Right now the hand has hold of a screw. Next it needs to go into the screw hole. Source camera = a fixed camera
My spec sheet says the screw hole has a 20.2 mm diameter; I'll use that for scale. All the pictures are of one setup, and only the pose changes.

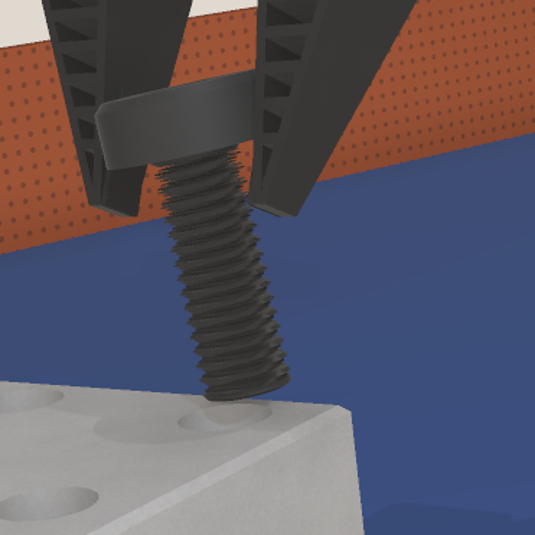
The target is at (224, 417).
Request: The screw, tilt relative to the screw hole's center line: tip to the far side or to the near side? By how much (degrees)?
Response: near side, 4°

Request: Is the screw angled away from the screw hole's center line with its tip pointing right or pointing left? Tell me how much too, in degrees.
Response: right, 6°

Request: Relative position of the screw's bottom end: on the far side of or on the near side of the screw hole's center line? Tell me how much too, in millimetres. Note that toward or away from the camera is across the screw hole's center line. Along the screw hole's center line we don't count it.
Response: far side, 7.9 mm

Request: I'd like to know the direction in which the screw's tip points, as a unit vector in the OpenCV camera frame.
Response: [0.22, 0.97, 0.10]

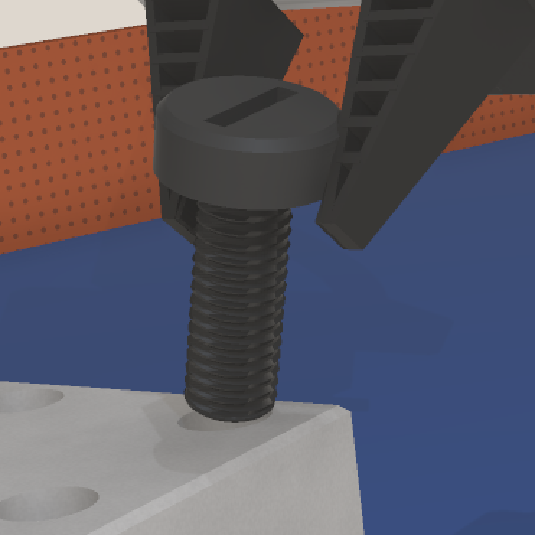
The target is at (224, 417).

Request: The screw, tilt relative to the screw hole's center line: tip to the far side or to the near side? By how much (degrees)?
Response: far side, 16°

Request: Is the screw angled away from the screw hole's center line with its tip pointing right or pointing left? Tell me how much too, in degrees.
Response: left, 10°

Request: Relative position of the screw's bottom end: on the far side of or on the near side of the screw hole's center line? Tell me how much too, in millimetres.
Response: far side, 1.9 mm

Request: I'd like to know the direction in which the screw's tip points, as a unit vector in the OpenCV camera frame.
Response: [-0.05, 0.90, 0.43]

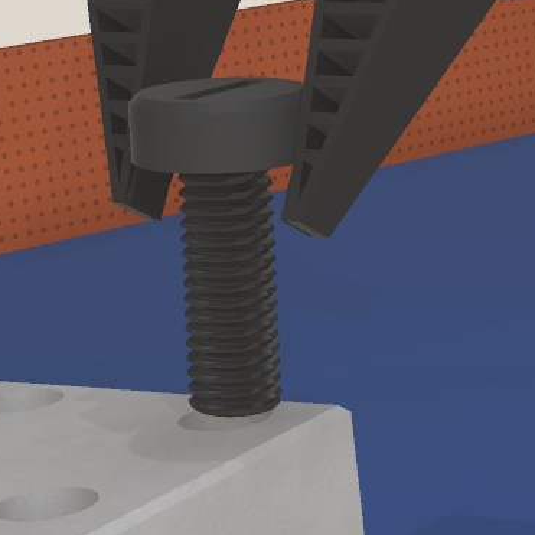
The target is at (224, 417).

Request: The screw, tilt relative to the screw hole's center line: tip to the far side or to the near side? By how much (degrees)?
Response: far side, 3°

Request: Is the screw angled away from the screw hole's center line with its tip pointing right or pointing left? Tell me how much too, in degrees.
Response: left, 4°

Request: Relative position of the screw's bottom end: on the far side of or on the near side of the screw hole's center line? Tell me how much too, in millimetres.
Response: near side, 0.7 mm

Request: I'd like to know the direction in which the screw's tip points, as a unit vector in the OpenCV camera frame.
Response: [0.05, 0.97, 0.23]

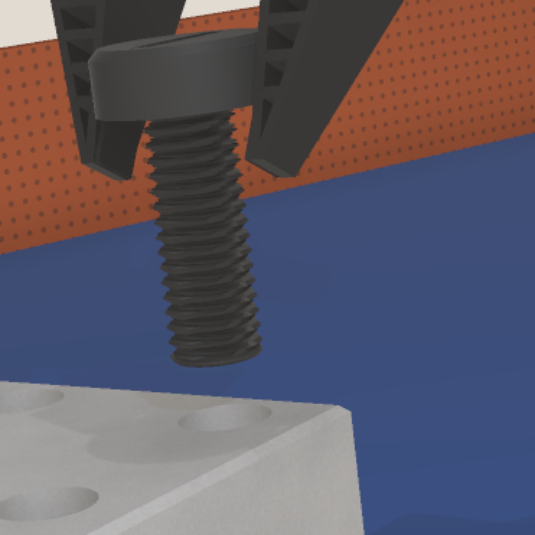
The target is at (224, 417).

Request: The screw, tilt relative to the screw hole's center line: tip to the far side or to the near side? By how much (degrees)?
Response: 0°

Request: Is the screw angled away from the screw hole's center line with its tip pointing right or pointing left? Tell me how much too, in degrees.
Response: 0°

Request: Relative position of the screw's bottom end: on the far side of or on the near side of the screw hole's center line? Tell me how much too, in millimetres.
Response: 0.0 mm

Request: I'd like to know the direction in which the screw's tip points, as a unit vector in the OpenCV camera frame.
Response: [0.12, 0.98, 0.18]

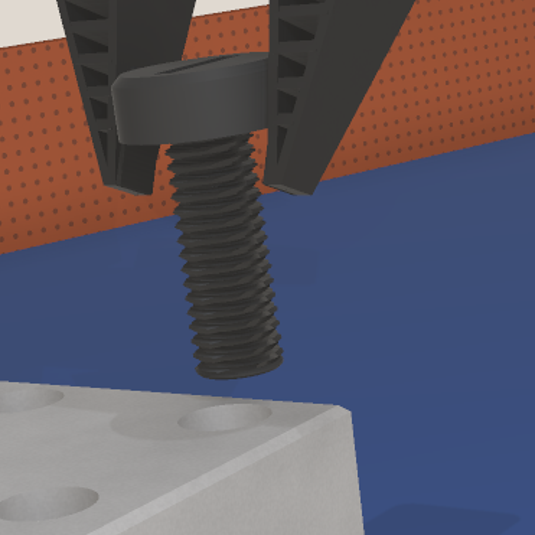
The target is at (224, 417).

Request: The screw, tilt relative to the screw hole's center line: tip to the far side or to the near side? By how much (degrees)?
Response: 0°

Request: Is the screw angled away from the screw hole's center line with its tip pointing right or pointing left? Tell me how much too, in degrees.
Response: right, 1°

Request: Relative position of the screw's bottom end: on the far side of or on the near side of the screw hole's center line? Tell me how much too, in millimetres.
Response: far side, 14.2 mm

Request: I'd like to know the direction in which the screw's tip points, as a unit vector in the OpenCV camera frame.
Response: [0.14, 0.97, 0.18]

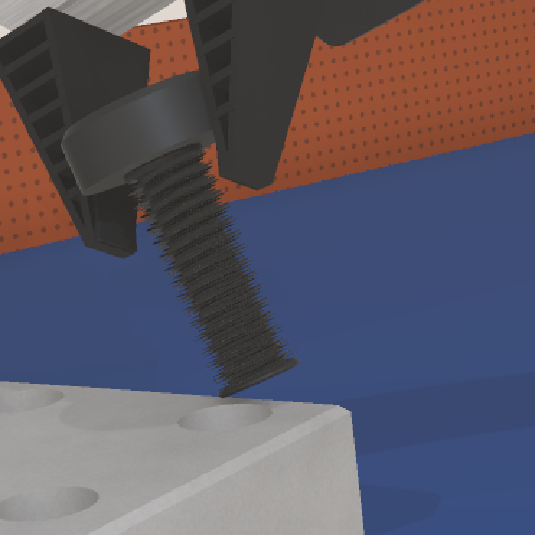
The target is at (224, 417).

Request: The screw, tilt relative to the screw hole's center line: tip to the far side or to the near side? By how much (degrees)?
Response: near side, 13°

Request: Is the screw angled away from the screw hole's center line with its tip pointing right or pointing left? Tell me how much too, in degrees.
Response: right, 17°

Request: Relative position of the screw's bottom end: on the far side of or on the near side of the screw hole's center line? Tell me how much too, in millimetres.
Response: far side, 12.8 mm

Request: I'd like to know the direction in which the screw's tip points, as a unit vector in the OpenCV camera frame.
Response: [0.41, 0.91, -0.05]

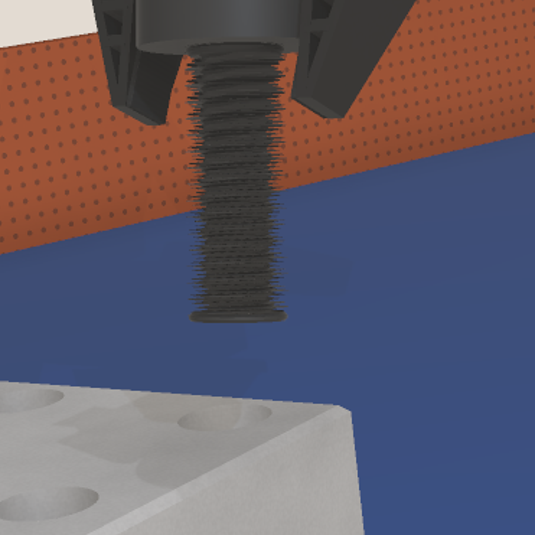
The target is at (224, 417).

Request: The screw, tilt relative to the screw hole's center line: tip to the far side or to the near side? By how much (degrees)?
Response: near side, 9°

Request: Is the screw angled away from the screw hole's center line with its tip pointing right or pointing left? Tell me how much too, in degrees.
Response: left, 6°

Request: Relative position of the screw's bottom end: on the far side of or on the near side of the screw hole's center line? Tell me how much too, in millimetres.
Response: near side, 29.3 mm

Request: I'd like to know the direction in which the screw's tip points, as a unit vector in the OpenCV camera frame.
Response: [0.01, 1.00, 0.02]
